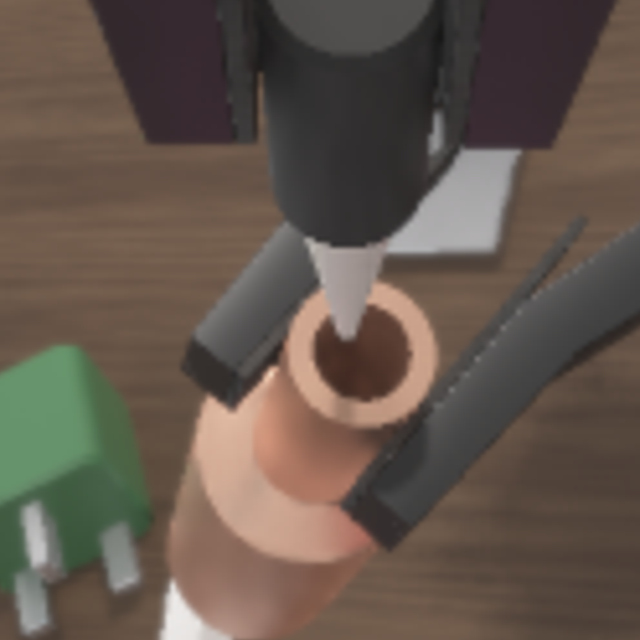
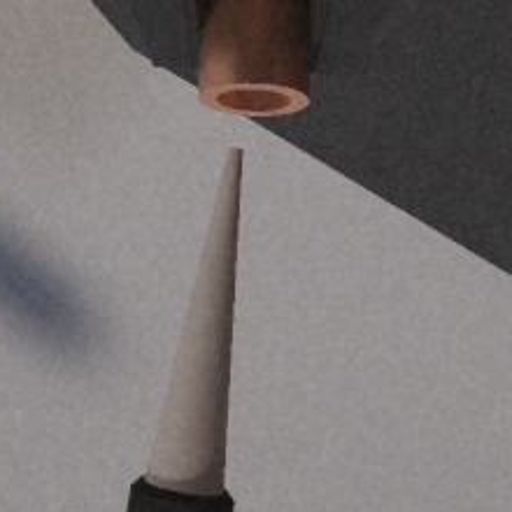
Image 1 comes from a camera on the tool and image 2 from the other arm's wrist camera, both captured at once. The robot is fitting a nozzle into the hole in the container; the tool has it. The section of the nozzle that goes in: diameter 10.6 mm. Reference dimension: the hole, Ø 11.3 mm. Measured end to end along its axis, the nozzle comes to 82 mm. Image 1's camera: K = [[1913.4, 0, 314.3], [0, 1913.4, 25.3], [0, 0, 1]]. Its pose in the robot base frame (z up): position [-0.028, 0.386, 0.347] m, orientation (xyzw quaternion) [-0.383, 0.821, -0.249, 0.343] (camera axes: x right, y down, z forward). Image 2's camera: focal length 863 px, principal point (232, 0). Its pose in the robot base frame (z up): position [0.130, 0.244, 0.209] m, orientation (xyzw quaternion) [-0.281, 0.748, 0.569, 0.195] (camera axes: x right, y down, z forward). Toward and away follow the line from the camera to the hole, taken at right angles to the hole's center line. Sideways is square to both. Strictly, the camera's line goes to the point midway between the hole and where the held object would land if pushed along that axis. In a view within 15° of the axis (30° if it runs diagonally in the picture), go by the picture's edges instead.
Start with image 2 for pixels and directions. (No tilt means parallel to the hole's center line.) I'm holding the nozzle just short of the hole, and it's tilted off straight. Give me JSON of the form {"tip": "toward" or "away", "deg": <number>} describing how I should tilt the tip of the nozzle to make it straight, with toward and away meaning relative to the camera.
{"tip": "away", "deg": 3}

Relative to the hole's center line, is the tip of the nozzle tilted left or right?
Right

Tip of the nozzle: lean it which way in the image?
Left

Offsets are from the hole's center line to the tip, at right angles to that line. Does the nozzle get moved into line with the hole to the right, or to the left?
right

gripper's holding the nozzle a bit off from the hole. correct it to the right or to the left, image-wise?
to the right

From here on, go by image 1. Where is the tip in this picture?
(346, 329)

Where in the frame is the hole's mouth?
(362, 351)

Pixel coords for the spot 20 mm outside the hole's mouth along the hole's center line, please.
(388, 301)

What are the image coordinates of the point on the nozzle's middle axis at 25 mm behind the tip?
(347, 252)

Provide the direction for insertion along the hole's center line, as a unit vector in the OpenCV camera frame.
[-0.11, 0.41, 0.90]

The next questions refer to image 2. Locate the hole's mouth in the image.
(253, 100)

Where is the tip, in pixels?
(236, 148)

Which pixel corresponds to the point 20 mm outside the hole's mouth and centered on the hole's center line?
(249, 236)

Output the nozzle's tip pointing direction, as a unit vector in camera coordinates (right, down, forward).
[0.15, -0.93, 0.34]

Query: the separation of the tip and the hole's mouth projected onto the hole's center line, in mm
7.1

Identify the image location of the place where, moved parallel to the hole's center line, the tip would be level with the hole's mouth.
(237, 102)

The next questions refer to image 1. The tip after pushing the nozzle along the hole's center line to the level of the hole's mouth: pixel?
(338, 346)
